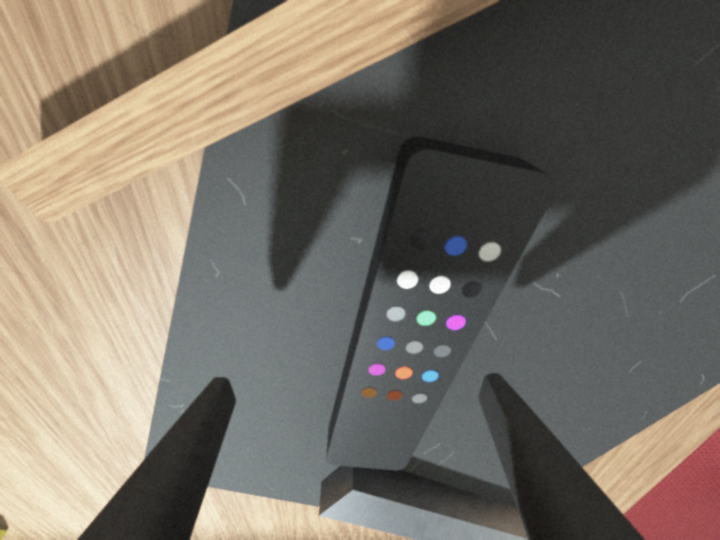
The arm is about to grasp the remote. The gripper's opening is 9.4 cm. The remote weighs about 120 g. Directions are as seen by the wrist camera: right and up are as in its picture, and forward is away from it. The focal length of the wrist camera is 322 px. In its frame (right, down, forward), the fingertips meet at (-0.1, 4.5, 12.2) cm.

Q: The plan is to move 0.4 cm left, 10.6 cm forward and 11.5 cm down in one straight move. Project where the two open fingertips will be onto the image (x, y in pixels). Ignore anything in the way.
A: (285, 497) and (418, 494)

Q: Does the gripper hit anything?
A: Yes.

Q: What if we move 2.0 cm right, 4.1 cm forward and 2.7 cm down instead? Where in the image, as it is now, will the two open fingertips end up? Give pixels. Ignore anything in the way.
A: (305, 412) and (491, 409)
